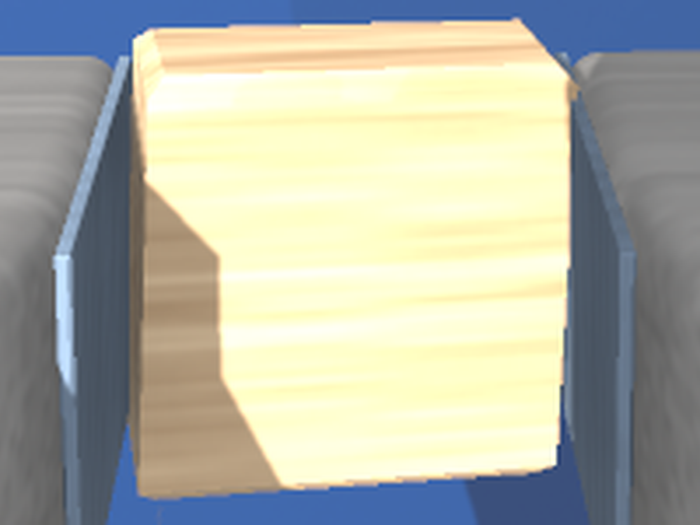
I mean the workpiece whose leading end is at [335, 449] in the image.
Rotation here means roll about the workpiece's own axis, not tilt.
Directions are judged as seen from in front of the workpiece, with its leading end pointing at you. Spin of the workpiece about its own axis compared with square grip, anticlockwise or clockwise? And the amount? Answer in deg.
11 degrees clockwise
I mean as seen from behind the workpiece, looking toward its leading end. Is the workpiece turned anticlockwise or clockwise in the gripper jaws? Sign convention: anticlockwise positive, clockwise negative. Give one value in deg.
11
